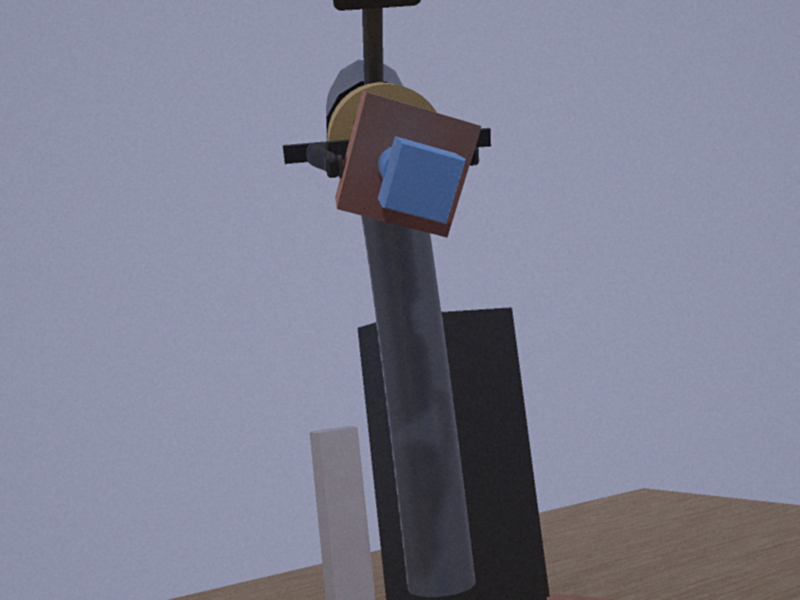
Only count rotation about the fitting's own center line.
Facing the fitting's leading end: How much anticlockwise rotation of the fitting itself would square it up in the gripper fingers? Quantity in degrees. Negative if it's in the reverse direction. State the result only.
20.0
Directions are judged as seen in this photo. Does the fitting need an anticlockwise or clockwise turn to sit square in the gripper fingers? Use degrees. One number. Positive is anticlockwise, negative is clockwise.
20.0
